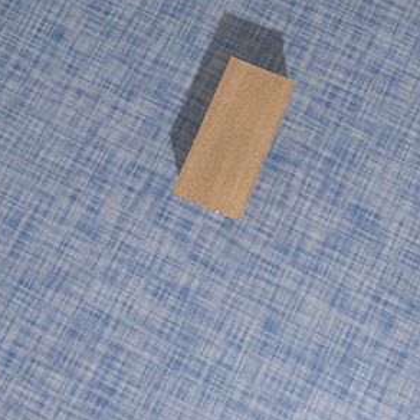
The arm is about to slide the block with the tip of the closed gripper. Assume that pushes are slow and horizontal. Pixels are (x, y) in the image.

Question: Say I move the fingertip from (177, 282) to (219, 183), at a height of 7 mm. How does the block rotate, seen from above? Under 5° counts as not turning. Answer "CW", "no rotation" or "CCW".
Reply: no rotation
